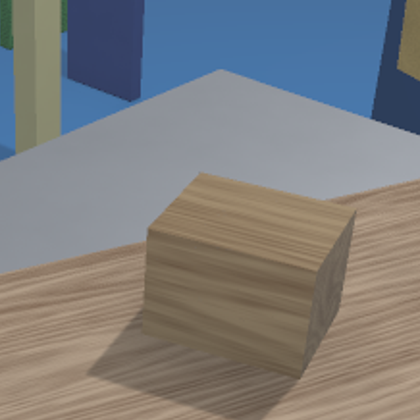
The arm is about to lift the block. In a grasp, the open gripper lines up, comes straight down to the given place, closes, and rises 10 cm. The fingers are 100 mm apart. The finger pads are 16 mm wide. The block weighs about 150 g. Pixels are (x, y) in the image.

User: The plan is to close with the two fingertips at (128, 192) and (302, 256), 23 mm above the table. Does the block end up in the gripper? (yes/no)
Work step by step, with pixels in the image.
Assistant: Way in: a finger hits the block at (303, 204).
Answer: no
